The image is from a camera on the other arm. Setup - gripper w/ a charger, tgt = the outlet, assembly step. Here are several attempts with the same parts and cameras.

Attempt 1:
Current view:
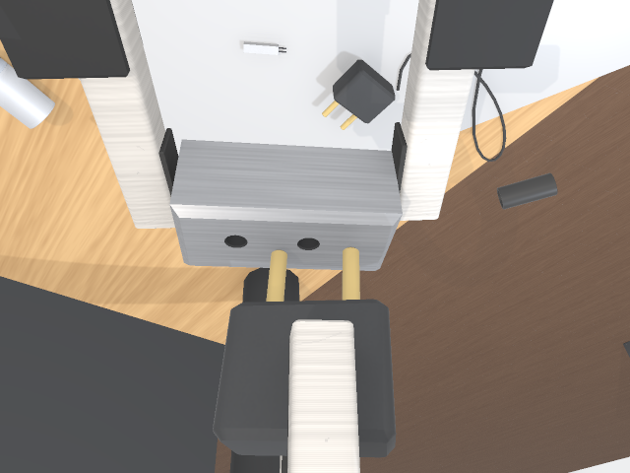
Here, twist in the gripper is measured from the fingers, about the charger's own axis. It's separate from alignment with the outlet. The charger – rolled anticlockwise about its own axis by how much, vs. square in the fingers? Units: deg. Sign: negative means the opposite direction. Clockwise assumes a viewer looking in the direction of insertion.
13.3
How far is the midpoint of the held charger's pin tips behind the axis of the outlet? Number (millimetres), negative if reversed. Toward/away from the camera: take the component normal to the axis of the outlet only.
1.3
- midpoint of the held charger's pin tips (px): [314, 251]
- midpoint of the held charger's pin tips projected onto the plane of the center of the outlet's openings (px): [314, 245]

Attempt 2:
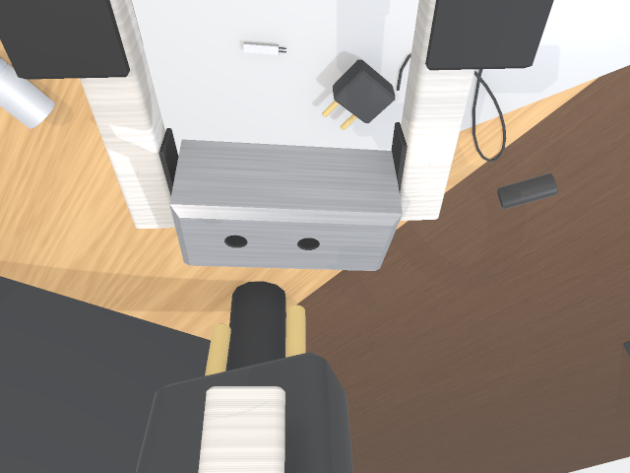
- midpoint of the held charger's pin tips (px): [258, 319]
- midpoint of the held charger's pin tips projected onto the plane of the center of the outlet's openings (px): [261, 242]

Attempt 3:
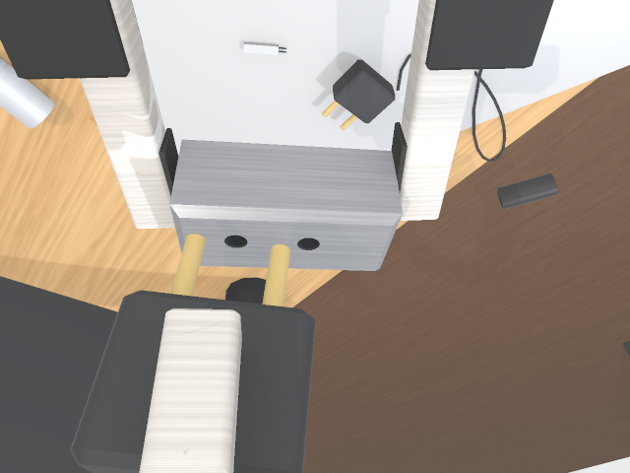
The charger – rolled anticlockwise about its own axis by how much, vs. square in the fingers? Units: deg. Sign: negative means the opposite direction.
0.0
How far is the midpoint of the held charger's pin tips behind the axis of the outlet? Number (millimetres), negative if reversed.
-14.2
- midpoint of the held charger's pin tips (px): [239, 242]
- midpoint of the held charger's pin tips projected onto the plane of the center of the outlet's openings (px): [241, 208]
